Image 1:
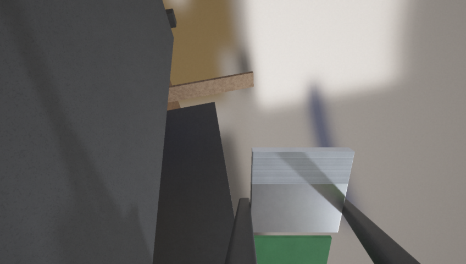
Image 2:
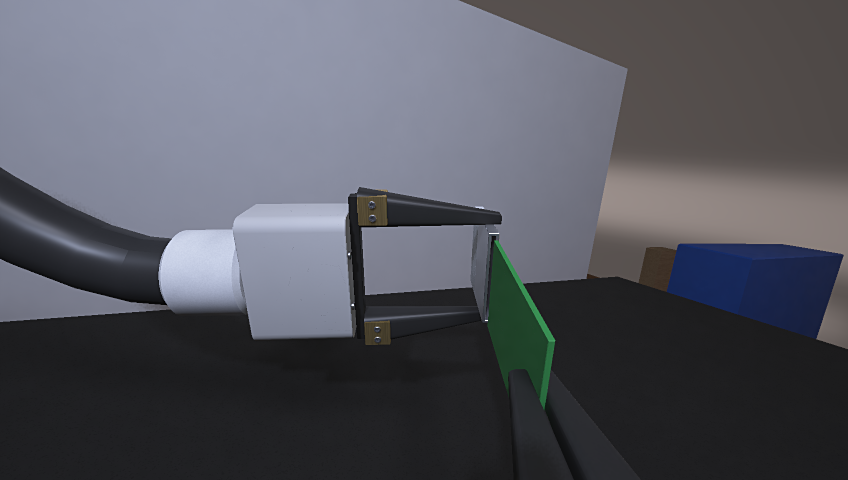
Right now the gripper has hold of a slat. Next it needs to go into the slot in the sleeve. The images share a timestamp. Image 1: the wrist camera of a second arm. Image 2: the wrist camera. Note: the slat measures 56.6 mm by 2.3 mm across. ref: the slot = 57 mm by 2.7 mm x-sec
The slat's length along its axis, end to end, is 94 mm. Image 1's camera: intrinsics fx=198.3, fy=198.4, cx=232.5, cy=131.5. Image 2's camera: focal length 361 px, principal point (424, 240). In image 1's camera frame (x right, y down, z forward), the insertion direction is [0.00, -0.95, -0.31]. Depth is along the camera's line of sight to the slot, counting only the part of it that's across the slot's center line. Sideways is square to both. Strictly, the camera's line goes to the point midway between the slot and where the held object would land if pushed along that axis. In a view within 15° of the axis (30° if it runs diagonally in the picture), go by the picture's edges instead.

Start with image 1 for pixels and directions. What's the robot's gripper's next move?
It's lined up and straight, so slide it straight in.
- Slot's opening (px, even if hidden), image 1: (292, 229)
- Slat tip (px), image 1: (291, 236)
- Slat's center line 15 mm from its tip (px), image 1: (289, 252)
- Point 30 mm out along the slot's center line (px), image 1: (288, 260)
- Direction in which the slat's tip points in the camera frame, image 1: [0.00, -0.95, -0.31]
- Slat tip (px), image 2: (492, 285)
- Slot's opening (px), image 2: (490, 280)
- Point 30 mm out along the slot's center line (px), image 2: (500, 305)
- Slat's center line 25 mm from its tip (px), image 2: (501, 306)
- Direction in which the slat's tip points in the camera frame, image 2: [0.00, -0.34, 0.94]
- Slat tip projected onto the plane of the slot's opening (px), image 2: (490, 280)
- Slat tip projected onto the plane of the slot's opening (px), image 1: (292, 229)
